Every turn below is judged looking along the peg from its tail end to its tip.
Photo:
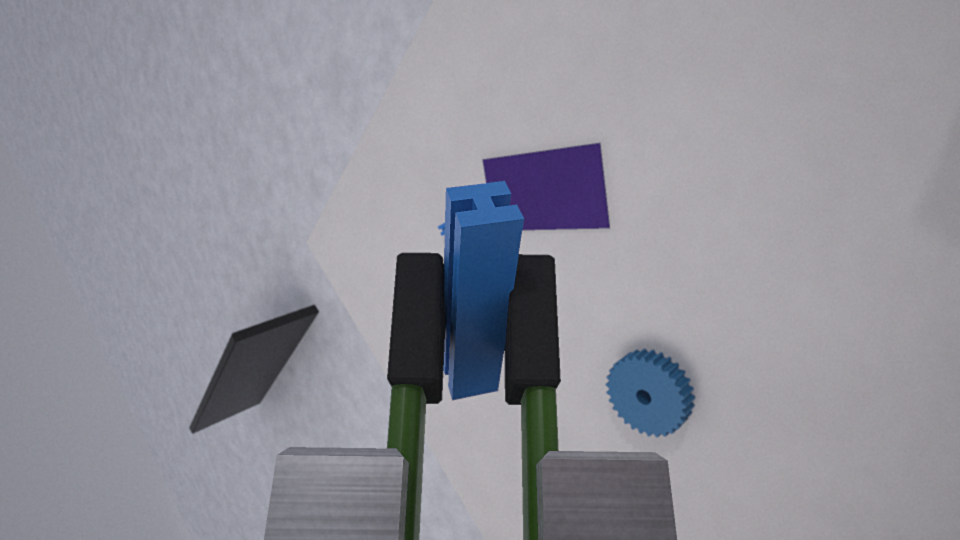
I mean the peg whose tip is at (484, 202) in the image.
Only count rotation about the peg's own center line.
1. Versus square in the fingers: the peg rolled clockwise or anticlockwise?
clockwise
